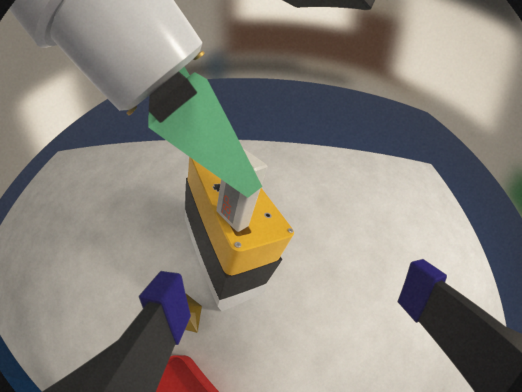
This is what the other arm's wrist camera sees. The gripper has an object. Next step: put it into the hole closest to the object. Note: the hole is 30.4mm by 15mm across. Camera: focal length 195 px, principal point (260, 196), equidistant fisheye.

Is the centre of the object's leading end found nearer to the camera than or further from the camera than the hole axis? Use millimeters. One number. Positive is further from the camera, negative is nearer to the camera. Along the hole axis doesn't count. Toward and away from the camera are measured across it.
-3.0
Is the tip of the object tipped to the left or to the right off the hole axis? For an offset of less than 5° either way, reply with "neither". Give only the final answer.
neither
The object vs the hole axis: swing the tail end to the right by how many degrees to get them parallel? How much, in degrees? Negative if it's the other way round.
1.1
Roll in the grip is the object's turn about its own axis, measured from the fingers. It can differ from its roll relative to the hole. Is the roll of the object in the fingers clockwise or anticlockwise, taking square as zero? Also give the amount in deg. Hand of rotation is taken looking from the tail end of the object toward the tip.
17.9° anticlockwise
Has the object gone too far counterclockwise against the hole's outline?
Yes
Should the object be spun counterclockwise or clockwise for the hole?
Clockwise
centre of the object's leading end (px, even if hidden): (232, 218)
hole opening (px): (237, 221)
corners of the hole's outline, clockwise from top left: (222, 210), (237, 208), (252, 232), (236, 236)
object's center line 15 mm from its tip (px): (234, 205)
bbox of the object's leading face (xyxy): [217, 207, 247, 231]
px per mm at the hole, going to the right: 1.1
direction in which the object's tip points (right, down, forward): [-0.25, 0.76, 0.61]
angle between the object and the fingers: 42.1°
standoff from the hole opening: 4.7 mm
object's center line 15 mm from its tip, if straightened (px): (235, 205)
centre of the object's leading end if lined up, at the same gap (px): (238, 217)
